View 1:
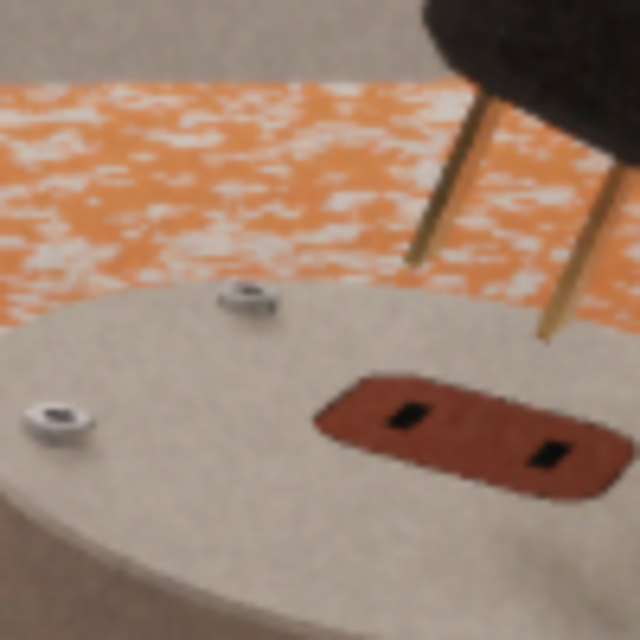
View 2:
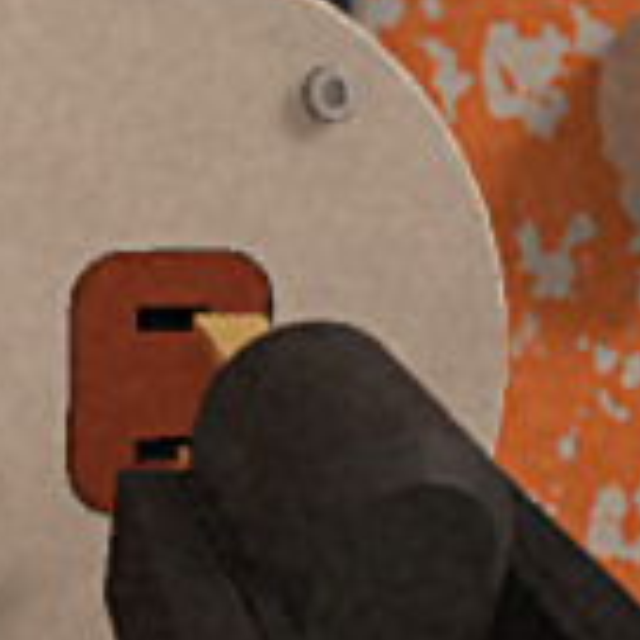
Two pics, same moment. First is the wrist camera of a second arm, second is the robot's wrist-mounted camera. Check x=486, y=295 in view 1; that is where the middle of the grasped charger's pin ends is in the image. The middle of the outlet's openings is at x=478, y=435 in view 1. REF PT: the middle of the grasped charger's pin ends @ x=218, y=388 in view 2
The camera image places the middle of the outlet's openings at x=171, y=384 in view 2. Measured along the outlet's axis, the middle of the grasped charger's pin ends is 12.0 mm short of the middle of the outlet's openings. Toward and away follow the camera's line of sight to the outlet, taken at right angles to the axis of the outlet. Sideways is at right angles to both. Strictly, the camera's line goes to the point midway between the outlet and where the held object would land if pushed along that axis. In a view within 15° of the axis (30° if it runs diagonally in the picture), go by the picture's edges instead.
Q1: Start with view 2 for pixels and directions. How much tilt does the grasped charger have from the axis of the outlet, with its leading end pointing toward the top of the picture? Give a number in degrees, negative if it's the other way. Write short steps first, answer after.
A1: Leading end at x=218, y=388
30 mm back along its center line: x=331, y=557
If it were straight, that would be at x=347, y=462
The difference has a component of 90.0 px toward the bottom of the picture
At about 14.15 px/mm, that's 90.0 / 14.15 = 6.4 mm
Its rear end leans asin(6.4 / 30) = 12° that way, so its leading end points toward the top of the picture
So: 12
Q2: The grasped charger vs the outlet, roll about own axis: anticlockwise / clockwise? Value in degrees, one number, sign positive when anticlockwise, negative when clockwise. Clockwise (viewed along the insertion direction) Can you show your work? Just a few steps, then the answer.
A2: Across its leading end, its midline runs from x=184, y=389 to x=251, y=388
Matched to the outlet, that would run from x=184, y=389 to x=251, y=387
So it's rolled about 1° clockwise
So: -1
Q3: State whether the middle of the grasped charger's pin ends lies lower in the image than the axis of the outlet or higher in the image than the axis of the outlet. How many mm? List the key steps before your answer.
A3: Leading end at x=218, y=388, outlet at x=171, y=384
Gap along the axis ≈ 12.0 mm
Pushed straight in, it lands at x=179, y=367
Its miss has a component of 19.2 px toward the top of the picture
Scale that way ≈ 10.45 px/mm
Offset = 19.2 / 10.45 = 1.8 mm
So: Higher, 1.8 mm
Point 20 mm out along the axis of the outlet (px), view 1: x=518, y=212
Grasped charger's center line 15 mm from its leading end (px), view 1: x=554, y=141
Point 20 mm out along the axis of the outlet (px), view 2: x=238, y=425
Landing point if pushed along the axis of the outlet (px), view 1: x=462, y=427
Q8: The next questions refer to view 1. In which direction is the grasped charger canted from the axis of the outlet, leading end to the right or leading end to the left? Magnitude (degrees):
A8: Left, 13 deg
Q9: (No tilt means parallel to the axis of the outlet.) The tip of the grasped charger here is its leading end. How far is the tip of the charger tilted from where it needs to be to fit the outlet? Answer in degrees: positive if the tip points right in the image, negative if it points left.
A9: -13°
